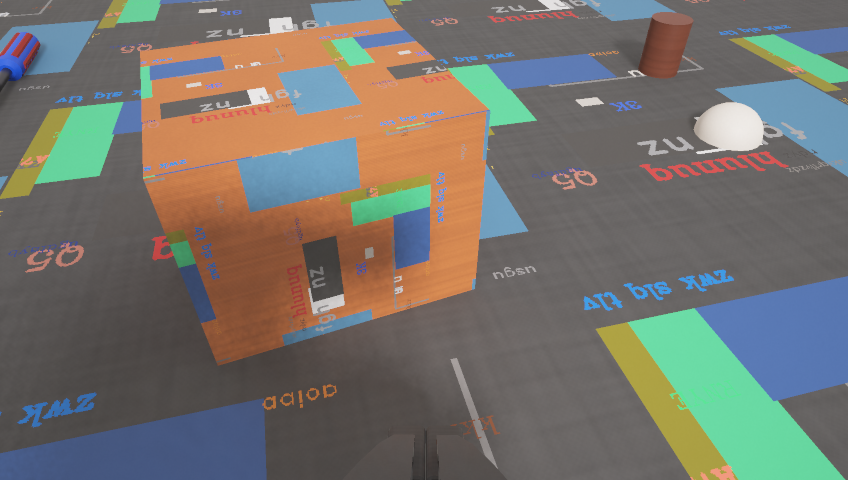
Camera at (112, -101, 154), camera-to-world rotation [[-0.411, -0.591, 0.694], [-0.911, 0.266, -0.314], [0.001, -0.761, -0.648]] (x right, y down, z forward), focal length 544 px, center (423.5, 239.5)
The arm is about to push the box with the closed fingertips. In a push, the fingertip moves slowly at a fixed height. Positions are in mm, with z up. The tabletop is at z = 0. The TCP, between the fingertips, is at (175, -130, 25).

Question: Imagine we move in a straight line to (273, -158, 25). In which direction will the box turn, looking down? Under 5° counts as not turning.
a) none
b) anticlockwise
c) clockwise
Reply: b

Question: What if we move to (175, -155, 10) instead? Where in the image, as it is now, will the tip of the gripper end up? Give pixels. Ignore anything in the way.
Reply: (507, 443)

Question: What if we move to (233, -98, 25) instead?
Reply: (253, 328)
